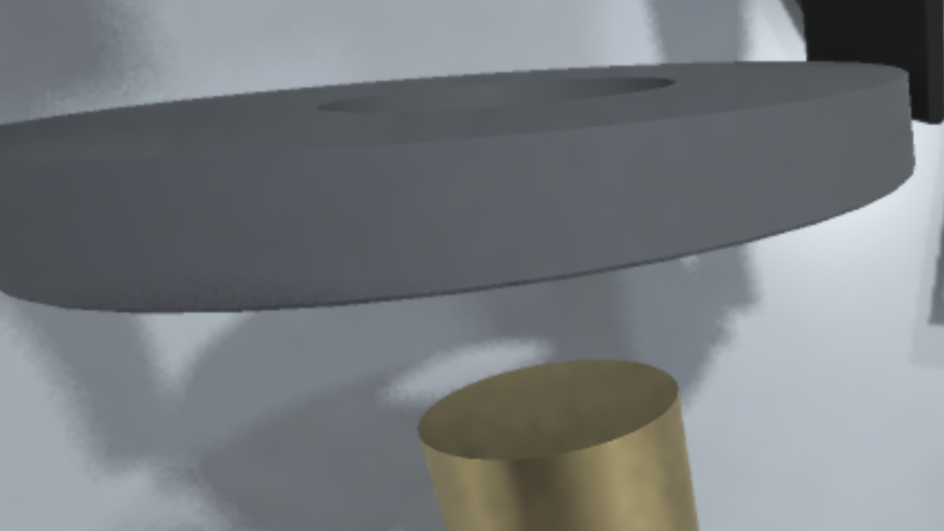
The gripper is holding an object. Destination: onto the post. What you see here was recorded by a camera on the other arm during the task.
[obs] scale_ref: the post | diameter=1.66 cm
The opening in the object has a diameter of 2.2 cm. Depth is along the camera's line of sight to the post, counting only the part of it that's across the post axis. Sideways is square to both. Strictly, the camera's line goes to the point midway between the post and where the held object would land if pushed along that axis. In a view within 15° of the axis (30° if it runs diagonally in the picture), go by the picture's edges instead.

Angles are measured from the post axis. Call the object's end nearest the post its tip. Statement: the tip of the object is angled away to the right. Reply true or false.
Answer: true
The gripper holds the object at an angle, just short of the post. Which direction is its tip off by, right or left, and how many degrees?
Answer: Right, 2 degrees
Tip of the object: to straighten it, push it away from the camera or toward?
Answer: Away
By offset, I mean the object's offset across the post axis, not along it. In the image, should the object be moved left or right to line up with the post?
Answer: Left
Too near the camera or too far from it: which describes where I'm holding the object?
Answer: Too far from it.
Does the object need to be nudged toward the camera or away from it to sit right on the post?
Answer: Toward it
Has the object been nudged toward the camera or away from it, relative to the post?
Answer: Away from it
